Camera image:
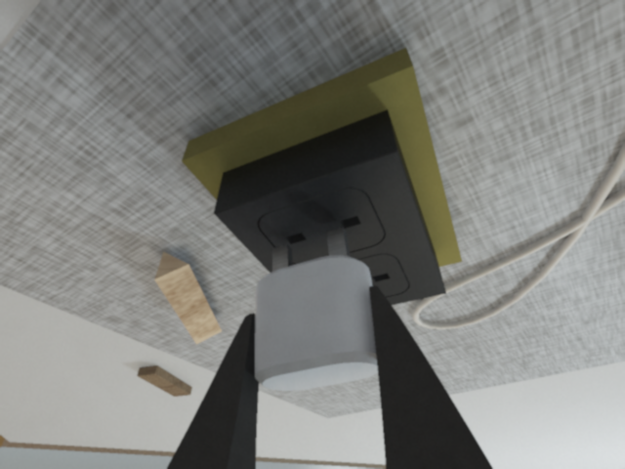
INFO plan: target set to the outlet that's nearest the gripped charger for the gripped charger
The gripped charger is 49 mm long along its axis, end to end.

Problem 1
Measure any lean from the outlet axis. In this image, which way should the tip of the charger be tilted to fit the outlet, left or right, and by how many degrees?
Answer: Right, 4.1 degrees
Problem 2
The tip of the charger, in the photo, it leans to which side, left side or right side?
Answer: left
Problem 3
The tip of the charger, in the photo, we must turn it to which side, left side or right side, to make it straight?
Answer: right
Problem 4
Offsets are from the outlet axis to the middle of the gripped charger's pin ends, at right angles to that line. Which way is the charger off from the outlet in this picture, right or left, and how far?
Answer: Left, 5 mm
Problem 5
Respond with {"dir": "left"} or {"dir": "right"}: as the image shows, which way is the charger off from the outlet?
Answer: {"dir": "left"}
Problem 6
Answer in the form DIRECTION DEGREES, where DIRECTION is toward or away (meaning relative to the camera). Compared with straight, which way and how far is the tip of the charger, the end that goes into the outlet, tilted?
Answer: toward 5.6
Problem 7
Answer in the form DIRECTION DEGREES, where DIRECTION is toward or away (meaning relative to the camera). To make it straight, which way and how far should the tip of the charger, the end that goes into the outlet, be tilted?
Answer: away 5.6
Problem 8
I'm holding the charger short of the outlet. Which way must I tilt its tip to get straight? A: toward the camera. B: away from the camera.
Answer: B
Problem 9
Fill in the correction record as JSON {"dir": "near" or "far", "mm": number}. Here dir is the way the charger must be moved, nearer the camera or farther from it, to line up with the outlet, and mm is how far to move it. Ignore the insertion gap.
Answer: {"dir": "near", "mm": 2}
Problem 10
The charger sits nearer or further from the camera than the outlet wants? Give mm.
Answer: Further, 2 mm.
